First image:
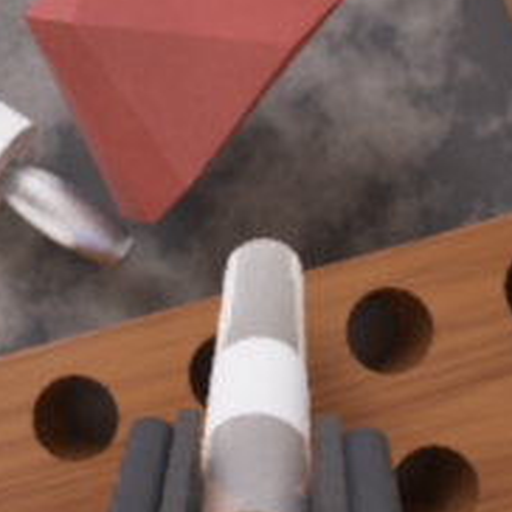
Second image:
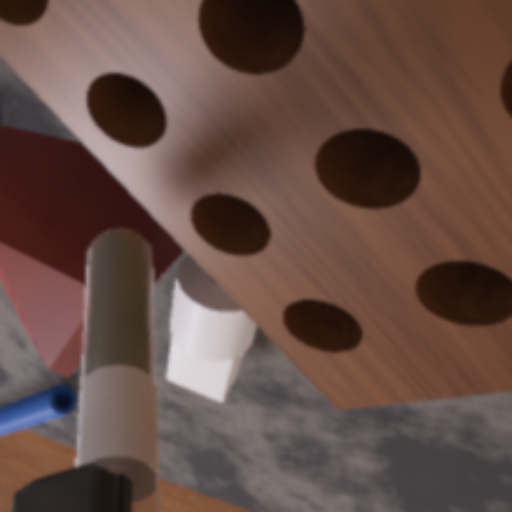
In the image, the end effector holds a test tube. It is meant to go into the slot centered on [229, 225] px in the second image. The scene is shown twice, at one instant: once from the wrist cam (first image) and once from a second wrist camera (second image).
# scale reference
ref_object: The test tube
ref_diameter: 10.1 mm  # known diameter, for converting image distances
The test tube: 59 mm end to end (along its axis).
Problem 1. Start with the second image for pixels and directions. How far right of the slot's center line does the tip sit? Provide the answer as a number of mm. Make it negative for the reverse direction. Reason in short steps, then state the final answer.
Tip at [119, 251], slot at [229, 225]
Gap along the axis ≈ 8.3 mm
Pushed straight in, it lands at [142, 215]
Its miss has a component of 79.5 px left
Scale that way ≈ 6.37 px/mm
Offset = 79.5 / 6.37 = 12.5 mm
Final answer: -12.5

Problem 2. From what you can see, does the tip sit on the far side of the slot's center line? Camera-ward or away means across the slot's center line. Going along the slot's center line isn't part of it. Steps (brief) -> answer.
Tip at [119, 251], slot at [229, 225]
Gap along the axis ≈ 8.3 mm
Pushed straight in, it lands at [142, 215]
Its miss has a component of 34.3 px away from the camera
Scale that way ≈ 4.18 px/mm
Offset = 34.3 / 4.18 = 8.2 mm
Final answer: yes

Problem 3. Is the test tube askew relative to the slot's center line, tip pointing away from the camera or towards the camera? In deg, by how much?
away, 20°

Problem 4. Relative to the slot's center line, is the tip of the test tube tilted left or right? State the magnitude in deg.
left, 21°
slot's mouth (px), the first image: [232, 374]
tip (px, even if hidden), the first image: [264, 271]
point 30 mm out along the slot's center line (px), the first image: [238, 382]
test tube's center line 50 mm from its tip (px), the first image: [254, 494]
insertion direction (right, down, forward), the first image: [0.03, 0.02, 1.00]
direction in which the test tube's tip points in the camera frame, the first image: [0.09, -0.46, 0.88]
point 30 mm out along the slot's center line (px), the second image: [142, 377]
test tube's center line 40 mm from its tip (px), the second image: [117, 453]
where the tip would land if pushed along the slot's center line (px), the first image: [260, 276]
